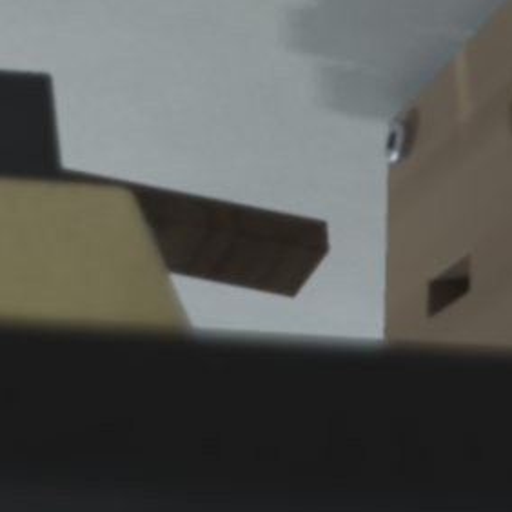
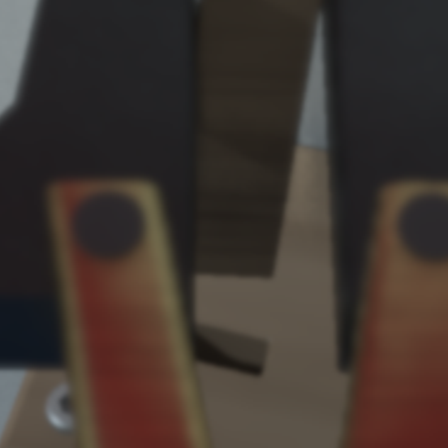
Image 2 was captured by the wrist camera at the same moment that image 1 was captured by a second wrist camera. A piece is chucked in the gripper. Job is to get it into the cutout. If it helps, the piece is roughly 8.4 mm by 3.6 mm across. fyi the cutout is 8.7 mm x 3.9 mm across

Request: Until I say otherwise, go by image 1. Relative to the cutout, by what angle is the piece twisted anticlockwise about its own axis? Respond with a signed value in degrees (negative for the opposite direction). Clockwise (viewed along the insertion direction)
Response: 15
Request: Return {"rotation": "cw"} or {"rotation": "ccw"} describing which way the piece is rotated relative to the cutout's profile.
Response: {"rotation": "ccw"}
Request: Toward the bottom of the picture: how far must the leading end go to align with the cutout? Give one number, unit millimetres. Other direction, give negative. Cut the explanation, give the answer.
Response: 0.0
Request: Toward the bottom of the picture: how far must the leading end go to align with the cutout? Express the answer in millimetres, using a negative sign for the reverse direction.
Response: 0.0
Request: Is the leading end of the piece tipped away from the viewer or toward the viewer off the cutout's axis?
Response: Away
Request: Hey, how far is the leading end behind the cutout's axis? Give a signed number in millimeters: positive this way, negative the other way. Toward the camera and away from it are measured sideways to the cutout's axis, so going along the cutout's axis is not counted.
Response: 0.1
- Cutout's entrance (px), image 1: [448, 285]
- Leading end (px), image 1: [309, 260]
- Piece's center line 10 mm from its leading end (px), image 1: [207, 239]
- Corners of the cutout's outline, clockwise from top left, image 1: [428, 280], [469, 250], [469, 290], [427, 318]
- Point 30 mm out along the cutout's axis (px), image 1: [135, 229]
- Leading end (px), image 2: [223, 258]
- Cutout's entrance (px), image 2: [219, 346]
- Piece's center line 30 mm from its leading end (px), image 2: [256, 14]
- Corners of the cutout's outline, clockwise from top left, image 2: [178, 317], [272, 340], [261, 376], [166, 352]
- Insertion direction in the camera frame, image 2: [0.01, 0.69, 0.72]
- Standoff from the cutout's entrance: 13.2 mm
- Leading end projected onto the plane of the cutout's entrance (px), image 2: [218, 345]
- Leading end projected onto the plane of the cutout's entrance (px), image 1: [447, 284]
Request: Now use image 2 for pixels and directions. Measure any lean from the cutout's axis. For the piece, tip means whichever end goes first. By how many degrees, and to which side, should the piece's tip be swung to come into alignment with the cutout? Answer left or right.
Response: 3 degrees, right
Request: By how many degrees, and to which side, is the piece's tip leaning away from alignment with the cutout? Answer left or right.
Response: 3 degrees, left
